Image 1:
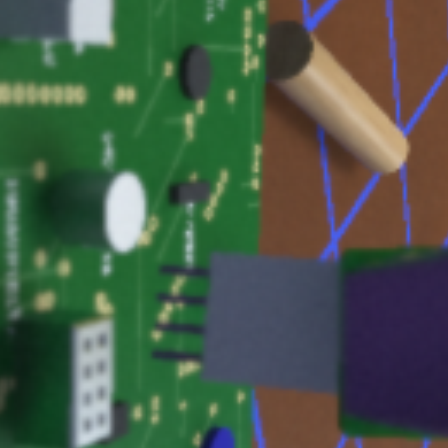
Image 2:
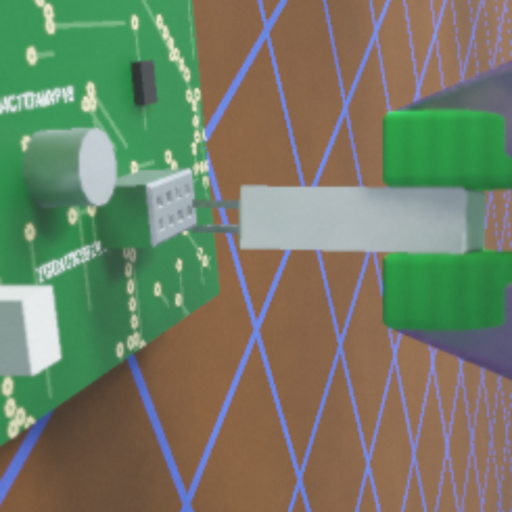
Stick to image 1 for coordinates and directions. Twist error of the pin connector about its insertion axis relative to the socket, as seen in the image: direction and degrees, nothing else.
clockwise 11.0°
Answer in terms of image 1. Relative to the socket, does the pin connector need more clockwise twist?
No.
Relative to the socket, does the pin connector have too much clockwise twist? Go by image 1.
Yes.
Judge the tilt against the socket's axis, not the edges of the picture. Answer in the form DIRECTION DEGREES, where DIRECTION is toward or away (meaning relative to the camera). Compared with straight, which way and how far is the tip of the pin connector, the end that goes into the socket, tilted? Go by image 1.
away 2.3
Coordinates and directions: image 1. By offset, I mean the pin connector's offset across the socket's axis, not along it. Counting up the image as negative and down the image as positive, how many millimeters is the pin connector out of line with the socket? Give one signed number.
-7.2 mm
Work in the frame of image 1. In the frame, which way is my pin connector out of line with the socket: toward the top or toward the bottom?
top
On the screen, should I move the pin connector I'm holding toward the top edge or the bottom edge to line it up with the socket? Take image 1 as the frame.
bottom
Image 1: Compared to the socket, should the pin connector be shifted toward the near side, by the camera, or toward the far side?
Toward the far side, 1.6 mm.
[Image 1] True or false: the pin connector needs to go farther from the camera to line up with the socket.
True
